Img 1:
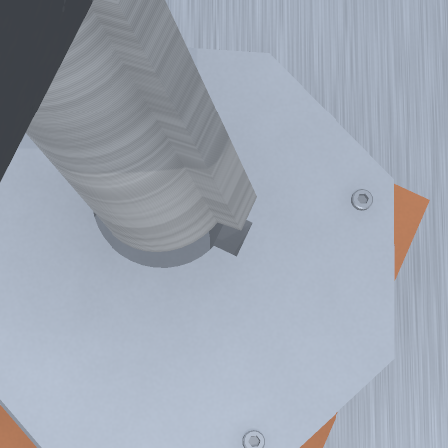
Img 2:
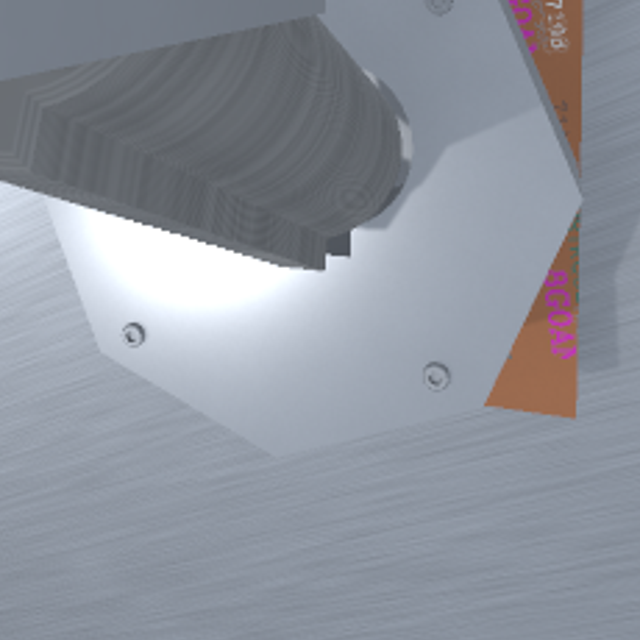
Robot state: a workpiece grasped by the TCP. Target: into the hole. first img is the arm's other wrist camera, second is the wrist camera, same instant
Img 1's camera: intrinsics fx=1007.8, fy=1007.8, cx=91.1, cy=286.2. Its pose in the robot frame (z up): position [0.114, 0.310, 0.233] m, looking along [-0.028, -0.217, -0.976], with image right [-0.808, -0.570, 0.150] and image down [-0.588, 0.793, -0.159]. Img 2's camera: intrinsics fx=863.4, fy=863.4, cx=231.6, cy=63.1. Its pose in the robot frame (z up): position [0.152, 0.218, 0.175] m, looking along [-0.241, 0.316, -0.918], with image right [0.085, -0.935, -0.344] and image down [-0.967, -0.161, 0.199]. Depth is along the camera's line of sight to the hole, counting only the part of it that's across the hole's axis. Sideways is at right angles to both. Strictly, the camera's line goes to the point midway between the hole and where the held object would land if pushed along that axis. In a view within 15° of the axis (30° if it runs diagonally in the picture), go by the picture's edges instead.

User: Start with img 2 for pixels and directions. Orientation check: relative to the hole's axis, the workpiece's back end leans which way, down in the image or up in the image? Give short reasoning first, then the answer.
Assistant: Tip at [316, 152]
30 mm back along its center line: [243, 99]
If it were straight, that would be at [252, 189]
The difference has a component of 83.0 px up in the image
At about 8.26 px/mm, that's 83.0 / 8.26 = 10.0 mm
Its back end leans asin(10.0 / 30) = 19° that way, so its tip points down in the image
So: up
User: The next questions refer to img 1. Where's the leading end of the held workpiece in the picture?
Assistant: [165, 187]
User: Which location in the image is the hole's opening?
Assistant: [161, 200]
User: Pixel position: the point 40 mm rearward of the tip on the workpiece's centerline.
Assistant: [97, 83]
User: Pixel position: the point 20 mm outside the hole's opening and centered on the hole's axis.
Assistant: [171, 165]
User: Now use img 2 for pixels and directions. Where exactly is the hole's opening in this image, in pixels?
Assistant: [327, 144]
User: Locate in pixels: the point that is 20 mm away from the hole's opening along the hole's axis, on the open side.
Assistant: [291, 165]
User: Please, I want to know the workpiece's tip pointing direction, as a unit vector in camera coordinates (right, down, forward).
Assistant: [0.38, 0.31, 0.87]
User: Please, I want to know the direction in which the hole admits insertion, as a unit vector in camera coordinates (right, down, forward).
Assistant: [0.35, -0.05, 0.94]
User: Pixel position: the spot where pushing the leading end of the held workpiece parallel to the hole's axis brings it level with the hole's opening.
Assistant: [328, 145]
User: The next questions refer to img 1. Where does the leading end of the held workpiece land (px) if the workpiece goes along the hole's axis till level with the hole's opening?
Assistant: [162, 199]
